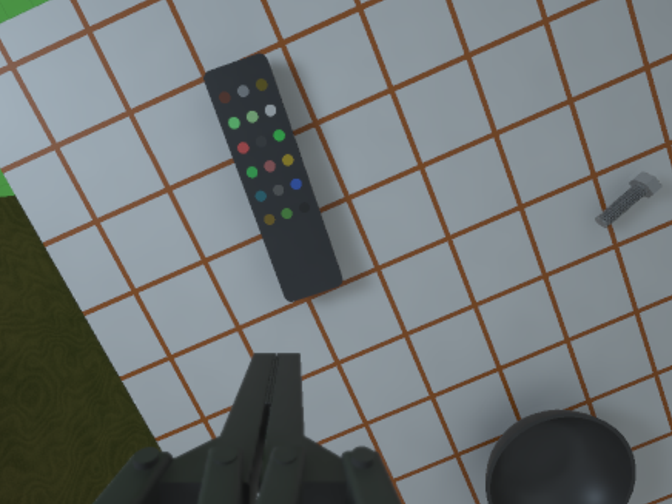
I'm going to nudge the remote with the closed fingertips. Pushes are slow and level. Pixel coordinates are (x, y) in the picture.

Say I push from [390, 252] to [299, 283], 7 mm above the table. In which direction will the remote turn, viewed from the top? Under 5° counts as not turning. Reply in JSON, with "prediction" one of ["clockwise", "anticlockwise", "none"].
{"prediction": "clockwise"}
